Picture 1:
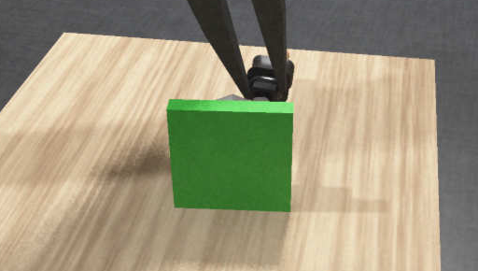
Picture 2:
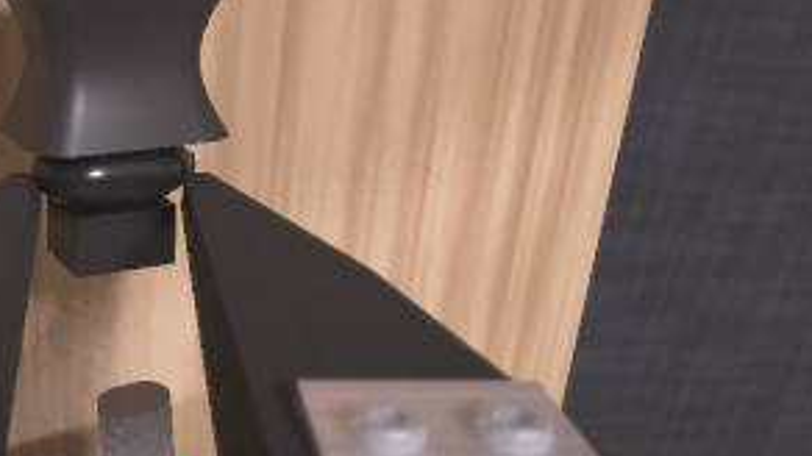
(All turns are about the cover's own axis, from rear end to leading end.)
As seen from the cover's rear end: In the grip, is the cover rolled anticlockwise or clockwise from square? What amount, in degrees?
anticlockwise, 22.0°
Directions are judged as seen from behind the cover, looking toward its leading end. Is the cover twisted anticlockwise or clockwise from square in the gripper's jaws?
anticlockwise
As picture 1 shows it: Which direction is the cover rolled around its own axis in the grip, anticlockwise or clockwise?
clockwise
